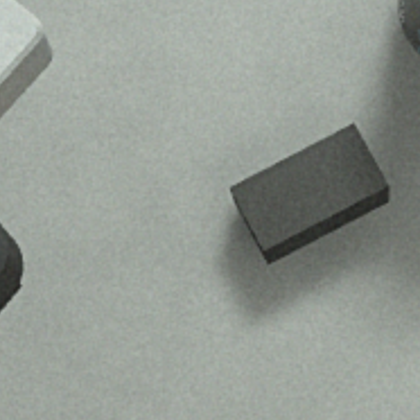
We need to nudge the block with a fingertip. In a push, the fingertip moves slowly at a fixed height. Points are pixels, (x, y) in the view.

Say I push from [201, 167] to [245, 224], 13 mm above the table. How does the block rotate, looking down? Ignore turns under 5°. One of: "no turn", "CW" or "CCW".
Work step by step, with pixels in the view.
In the view, it goes mostly down.
The center of mass is at [310, 194].
The push's line passes left of the center of mass.
Pushing down, left of the center of mass, turns it counterclockwise.
Answer: CCW
